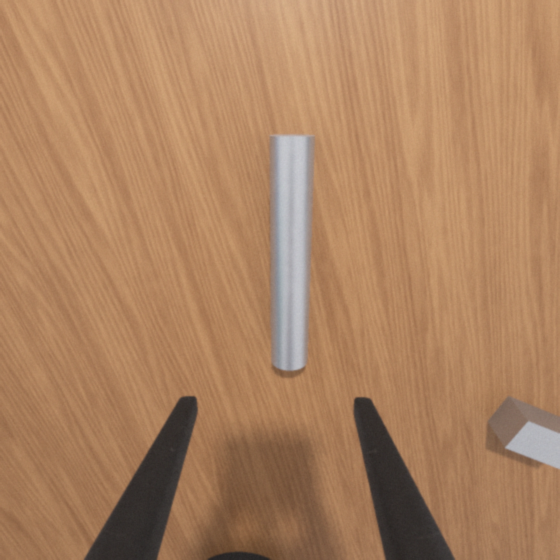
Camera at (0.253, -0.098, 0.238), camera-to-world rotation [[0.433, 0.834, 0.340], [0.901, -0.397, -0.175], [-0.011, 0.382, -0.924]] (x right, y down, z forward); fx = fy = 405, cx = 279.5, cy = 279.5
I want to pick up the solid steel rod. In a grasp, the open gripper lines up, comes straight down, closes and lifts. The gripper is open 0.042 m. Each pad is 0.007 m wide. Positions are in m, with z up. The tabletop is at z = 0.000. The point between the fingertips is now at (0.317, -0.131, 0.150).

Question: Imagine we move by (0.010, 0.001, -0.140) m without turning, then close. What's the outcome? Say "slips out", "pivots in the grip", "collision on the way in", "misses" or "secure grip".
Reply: secure grip
